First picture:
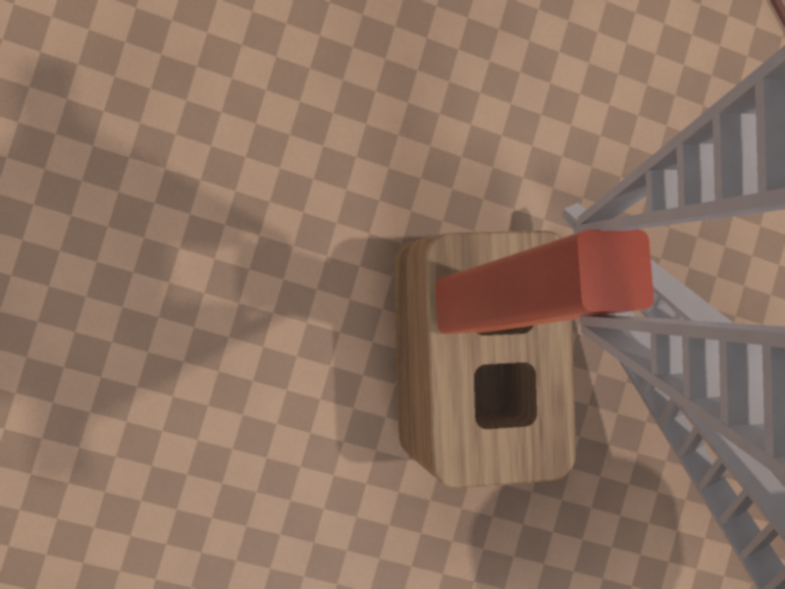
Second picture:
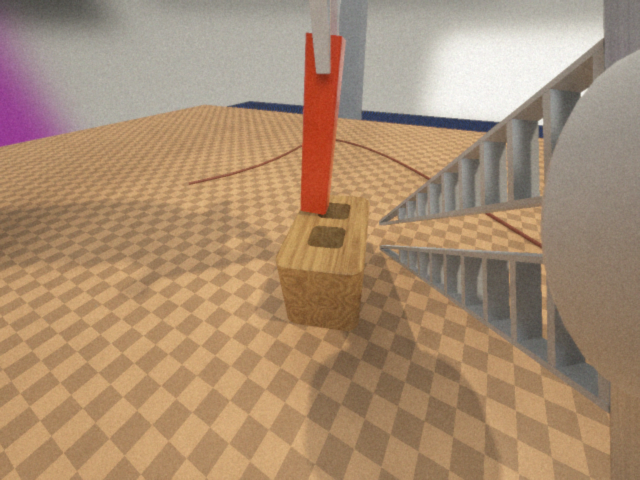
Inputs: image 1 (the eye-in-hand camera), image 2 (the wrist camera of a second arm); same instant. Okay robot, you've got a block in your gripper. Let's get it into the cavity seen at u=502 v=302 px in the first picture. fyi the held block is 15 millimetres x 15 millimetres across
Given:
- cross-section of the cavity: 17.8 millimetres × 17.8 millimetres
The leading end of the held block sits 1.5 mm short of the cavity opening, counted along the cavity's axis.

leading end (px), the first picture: (462, 305)
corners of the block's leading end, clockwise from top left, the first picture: (434, 278), (486, 276), (490, 332), (438, 334)
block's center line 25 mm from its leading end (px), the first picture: (500, 296)
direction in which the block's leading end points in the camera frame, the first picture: [-0.29, 0.09, 0.95]
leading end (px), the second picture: (315, 207)
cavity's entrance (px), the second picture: (334, 210)
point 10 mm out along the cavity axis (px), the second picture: (334, 195)
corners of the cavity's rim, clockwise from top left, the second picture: (322, 202), (351, 204), (347, 220), (316, 217)
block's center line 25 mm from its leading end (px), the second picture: (317, 165)
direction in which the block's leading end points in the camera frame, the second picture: [-0.09, 0.83, 0.56]
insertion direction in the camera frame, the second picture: [0.02, 0.78, 0.62]
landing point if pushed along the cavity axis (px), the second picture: (315, 209)
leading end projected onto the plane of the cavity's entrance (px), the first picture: (461, 305)
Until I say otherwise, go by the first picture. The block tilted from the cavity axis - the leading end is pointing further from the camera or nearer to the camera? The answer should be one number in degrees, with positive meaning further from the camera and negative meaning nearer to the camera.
-5
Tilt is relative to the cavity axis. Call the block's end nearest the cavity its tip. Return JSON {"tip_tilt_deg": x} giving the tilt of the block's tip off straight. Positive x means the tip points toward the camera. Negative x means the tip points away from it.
{"tip_tilt_deg": 5}
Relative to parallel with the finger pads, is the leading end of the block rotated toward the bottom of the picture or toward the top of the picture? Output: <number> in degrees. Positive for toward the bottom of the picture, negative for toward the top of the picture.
+6
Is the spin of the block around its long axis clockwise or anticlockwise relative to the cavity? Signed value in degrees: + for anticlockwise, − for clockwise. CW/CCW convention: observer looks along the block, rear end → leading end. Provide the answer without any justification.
0
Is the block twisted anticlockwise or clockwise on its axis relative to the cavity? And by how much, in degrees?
0°
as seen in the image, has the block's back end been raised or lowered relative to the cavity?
it's been raised.
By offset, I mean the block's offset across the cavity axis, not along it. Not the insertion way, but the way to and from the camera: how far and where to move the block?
11.7 mm farther from the camera
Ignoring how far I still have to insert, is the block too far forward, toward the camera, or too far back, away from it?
It's too far forward.
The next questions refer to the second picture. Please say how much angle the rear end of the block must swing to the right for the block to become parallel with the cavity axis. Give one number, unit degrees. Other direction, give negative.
-7
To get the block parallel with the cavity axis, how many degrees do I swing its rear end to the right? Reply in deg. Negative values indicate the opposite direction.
-7
